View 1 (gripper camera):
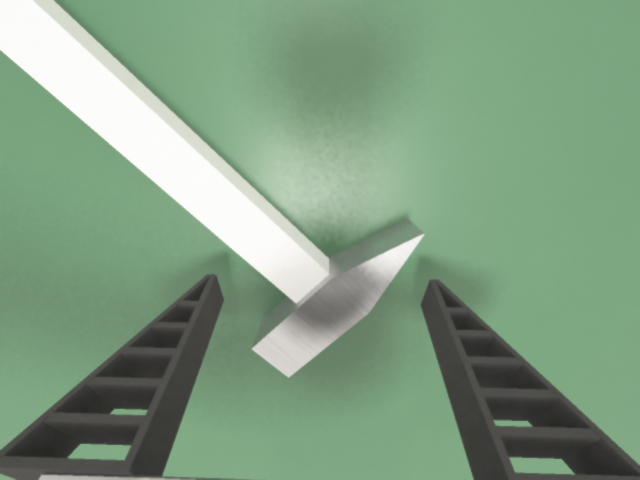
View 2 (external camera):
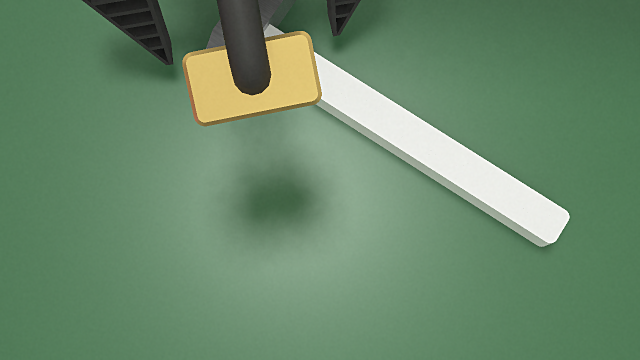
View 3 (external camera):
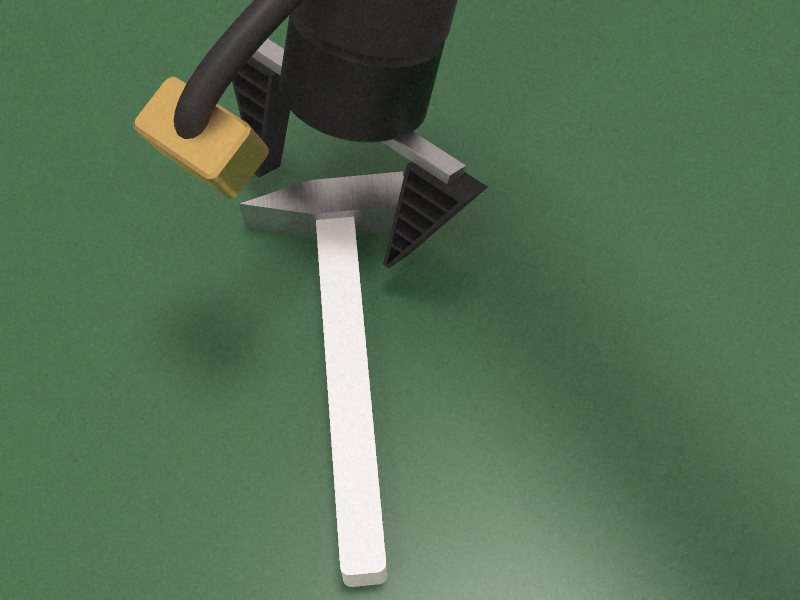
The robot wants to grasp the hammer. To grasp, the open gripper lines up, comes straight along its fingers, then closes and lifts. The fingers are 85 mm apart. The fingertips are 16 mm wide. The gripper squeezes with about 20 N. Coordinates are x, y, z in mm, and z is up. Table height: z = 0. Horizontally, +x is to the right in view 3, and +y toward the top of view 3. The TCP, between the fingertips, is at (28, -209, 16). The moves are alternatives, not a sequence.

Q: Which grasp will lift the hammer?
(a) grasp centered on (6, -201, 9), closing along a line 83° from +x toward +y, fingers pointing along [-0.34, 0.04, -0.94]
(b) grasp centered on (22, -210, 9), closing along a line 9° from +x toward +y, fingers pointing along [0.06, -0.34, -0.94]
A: (a)

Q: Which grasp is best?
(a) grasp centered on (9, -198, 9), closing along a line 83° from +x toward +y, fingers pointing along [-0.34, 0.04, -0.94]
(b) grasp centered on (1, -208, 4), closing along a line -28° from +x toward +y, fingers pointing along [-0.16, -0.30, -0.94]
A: (a)

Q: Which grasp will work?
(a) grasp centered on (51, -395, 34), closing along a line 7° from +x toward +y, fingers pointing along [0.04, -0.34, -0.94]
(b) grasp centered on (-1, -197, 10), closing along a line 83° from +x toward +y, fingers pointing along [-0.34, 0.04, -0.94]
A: (b)
